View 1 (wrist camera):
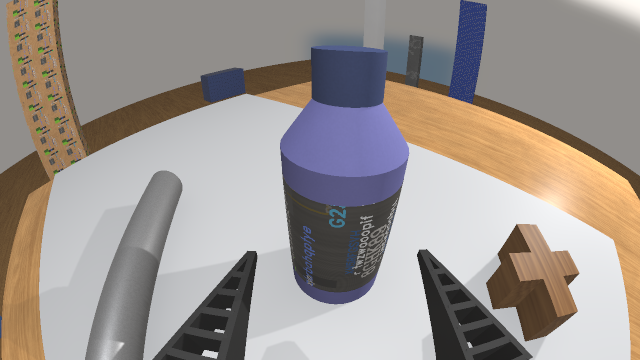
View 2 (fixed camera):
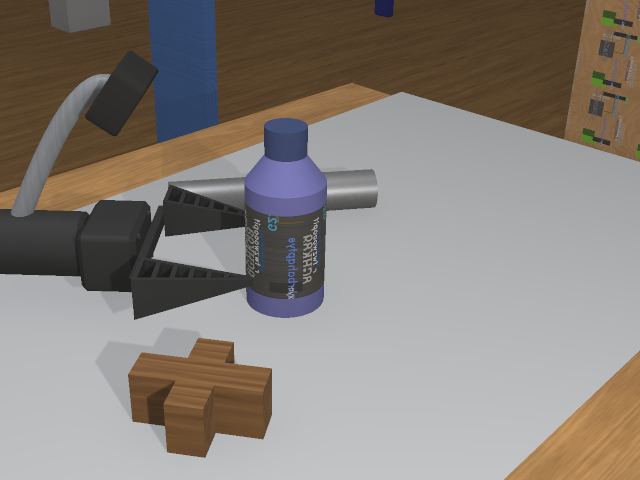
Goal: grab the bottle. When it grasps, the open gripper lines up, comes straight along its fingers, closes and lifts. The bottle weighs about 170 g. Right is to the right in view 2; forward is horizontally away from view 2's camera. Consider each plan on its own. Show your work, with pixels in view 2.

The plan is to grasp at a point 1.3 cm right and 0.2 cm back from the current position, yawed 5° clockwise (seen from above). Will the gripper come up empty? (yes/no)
Open fingertips: [267, 281] and [285, 224]
Their height above the table: 3.7 cm
Way in: clear.
The fingers overlap it by 2.2 cm from their tips.
Width at the pads: 5.2 cm
Once gripped, the pads press on it about 10° from head-on.
Weight: about 170 g
Center of mass: [285, 229]
The pads can hold that.
Answer: no

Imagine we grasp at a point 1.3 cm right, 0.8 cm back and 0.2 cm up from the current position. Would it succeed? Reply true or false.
Open fingertips: [271, 283] and [279, 224]
Their height above the table: 3.9 cm
Way in: clear.
The fingers overlap it by 2.1 cm from their tips.
Width at the pads: 5.2 cm
Once gripped, the pads press on it about 15° from head-on.
Weight: about 170 g
Center of mass: [285, 229]
The pads can hold that.
Answer: true

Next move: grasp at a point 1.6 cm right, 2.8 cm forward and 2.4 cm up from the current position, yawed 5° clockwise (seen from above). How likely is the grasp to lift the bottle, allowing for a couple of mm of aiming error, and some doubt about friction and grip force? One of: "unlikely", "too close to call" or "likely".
Open fingertips: [273, 227] and [289, 177]
Their height above the table: 6.1 cm
Way in: a finger hits the bottle at [248, 228].
Answer: unlikely

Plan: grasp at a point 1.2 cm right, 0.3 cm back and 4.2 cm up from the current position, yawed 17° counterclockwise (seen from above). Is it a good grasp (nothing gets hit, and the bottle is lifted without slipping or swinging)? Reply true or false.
Open fingertips: [262, 171] and [290, 223]
Their height above the table: 7.9 cm
Way in: clear.
The fingers overlap it by 2.0 cm from their tips.
Width at the pads: 5.2 cm
Once gripped, the pads press on it about 15° from head-on.
Weight: about 170 g
Center of mass: [285, 229]
The pads can hold that.
Answer: true

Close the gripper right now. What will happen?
Open fingertips: [252, 279] and [262, 222]
Their height above the table: 3.7 cm
Way in: clear.
The fingers overlap it by 0.8 cm from their tips.
They meet a corner or a slope.
That's too steep for friction to hold.
Answer: It slips out as the fingers close.

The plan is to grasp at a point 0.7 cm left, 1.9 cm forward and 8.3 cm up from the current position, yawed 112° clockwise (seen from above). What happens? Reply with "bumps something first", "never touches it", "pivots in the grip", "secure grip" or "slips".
Open fingertips: [193, 115] and [304, 134]
Their height above the table: 12.0 cm
Way in: a finger hits the bottle at [305, 130].
Answer: bumps something first

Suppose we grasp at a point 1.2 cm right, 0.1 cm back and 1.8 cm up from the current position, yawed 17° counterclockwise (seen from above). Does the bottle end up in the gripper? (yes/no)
Open fingertips: [261, 201] and [289, 256]
Their height above the table: 5.5 cm
Way in: clear.
The fingers overlap it by 2.0 cm from their tips.
Width at the pads: 5.1 cm
Once gripped, the pads press on it about 15° from head-on.
Weight: about 170 g
Center of mass: [285, 229]
The pads can hold that.
Answer: yes

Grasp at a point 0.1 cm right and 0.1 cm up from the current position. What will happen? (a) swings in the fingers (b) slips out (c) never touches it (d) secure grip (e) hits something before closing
Open fingertips: [255, 277] and [264, 220]
Their height above the table: 3.9 cm
Way in: clear.
The fingers overlap it by 1.0 cm from their tips.
They meet a corner or a slope.
That's too steep for friction to hold.
Answer: b
